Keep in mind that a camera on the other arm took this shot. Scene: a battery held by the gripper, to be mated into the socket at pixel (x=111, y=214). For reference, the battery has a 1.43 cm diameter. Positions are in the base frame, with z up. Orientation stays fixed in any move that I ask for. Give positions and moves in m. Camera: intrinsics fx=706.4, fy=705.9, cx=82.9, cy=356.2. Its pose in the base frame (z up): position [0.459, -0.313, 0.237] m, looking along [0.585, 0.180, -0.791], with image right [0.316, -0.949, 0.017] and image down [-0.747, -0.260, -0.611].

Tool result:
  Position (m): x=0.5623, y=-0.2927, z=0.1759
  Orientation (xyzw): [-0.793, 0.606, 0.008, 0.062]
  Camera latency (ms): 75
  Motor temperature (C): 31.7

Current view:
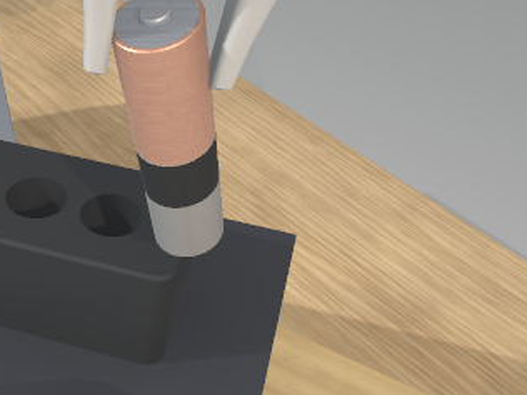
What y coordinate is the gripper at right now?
-0.2927 m
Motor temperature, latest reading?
31.7 C
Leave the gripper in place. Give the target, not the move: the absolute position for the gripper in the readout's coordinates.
x=0.5623, y=-0.2927, z=0.1759
